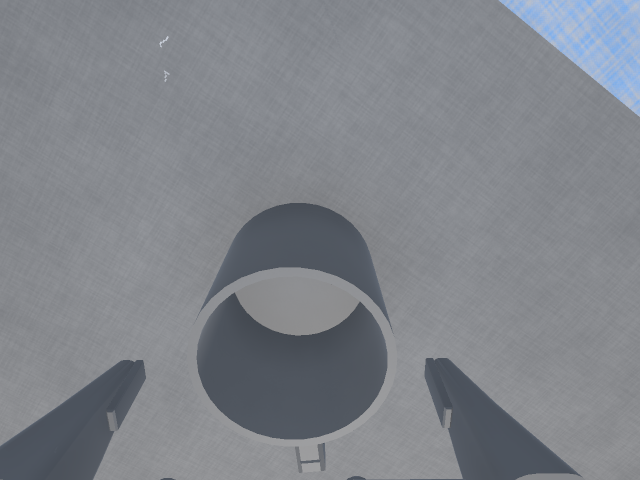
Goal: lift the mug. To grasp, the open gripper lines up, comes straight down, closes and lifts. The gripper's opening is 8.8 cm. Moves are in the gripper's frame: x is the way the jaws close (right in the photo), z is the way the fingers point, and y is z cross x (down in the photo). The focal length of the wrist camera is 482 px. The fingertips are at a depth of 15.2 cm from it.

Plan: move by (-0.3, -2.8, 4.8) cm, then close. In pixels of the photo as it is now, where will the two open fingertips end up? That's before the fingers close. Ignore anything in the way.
(169, 235) and (396, 234)

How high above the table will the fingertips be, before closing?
5.7 cm

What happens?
It slips out as the fingers close.

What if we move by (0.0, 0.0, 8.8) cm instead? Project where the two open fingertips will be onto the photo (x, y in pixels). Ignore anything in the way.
(205, 261) and (386, 260)

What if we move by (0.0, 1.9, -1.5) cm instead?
(136, 454) and (431, 451)

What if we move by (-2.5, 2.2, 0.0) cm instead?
(78, 427) and (345, 424)

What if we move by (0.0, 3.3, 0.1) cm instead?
(158, 448) and (416, 446)

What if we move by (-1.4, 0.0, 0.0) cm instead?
(101, 369) and (381, 367)

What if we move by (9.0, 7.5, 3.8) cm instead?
(398, 461) and (596, 459)

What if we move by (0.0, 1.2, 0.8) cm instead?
(157, 383) and (417, 381)
